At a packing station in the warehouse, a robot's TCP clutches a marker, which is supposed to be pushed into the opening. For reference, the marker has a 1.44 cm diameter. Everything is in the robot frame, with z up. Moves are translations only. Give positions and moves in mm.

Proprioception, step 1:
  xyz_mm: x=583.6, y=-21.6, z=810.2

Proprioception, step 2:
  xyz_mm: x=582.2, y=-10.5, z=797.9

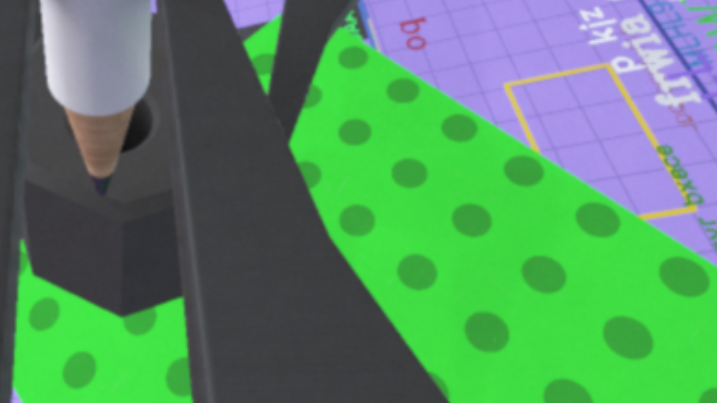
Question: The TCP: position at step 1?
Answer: x=583.6, y=-21.6, z=810.2
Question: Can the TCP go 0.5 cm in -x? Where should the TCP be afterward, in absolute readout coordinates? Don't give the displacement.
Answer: x=577.2, y=-10.5, z=797.9
